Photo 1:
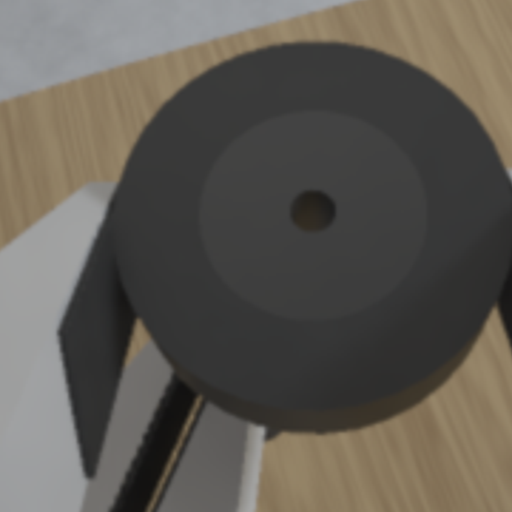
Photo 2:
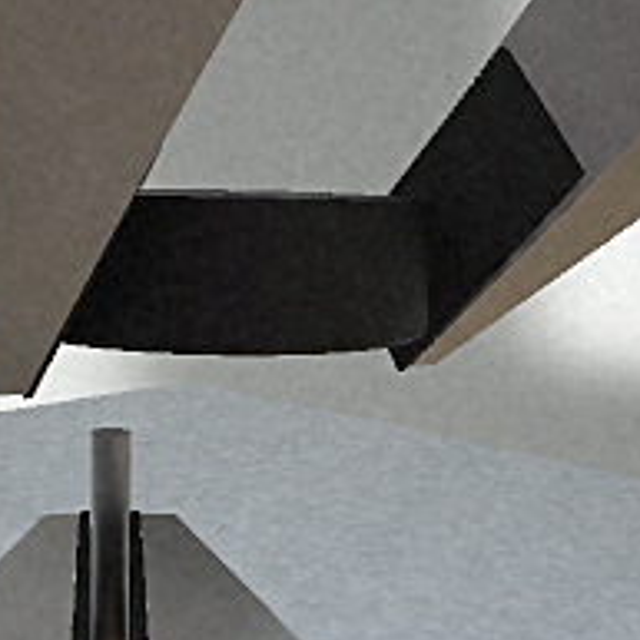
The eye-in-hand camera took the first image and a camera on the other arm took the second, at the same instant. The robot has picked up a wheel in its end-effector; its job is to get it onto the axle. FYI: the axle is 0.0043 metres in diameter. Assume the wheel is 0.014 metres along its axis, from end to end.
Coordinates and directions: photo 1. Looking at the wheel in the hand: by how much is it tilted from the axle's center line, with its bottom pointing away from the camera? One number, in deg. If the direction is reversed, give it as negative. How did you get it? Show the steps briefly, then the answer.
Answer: If it were straight, the wheel would be seen about 21° from end-on
It's seen about 21° from end-on
Its top leans 21 - 21 = 0°
=> 0
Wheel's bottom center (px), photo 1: [315, 256]
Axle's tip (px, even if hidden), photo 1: [219, 294]
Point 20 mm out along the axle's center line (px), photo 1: [202, 239]
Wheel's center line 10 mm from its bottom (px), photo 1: [313, 226]
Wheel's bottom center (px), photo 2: [217, 324]
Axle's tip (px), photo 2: [111, 432]
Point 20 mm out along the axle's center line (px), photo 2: [112, 242]
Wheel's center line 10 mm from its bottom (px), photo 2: [218, 233]
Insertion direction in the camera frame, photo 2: [-0.01, 0.96, 0.27]
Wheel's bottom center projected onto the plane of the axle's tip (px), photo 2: [214, 420]
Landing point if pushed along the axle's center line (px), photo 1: [316, 284]
